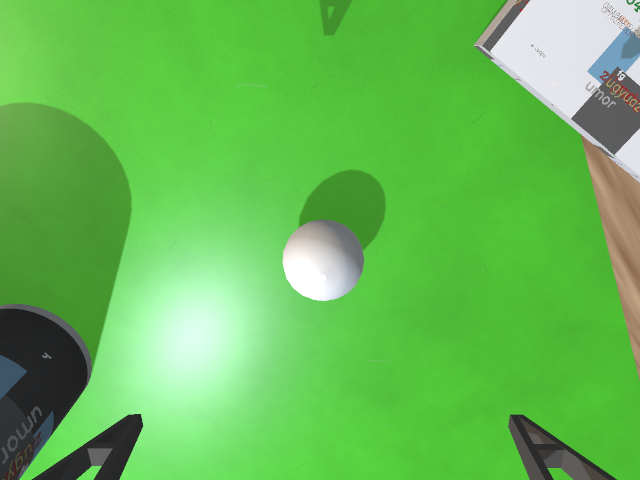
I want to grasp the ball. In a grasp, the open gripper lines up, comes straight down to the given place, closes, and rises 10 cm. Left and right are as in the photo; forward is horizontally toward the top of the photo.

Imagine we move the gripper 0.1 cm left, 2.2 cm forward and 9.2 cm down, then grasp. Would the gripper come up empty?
Yes.

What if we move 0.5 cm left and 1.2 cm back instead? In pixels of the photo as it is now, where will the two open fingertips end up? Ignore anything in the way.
[131, 454] and [485, 456]

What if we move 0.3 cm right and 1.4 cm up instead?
[134, 460] and [542, 462]

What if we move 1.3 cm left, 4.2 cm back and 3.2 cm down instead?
[154, 450] and [425, 451]

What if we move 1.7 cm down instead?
[163, 379] and [489, 379]

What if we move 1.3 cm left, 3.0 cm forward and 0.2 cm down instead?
[76, 318] and [467, 316]
